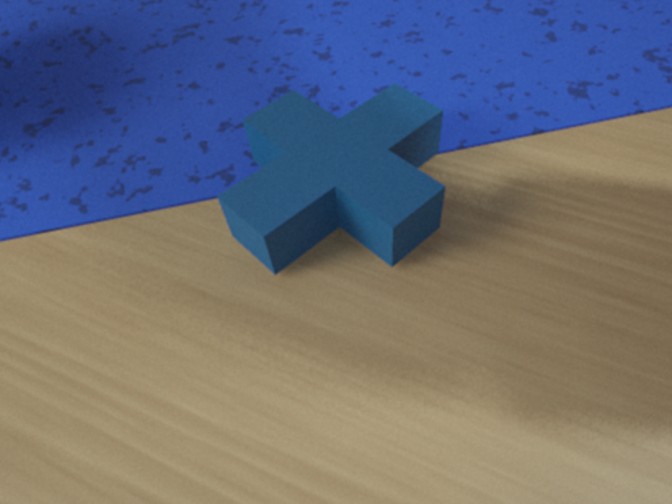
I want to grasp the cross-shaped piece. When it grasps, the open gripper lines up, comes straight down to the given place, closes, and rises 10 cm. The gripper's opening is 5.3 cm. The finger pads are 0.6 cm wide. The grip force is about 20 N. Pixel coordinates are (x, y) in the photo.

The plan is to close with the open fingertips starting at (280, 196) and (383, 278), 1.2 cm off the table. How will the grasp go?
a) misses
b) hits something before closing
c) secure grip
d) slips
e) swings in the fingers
b
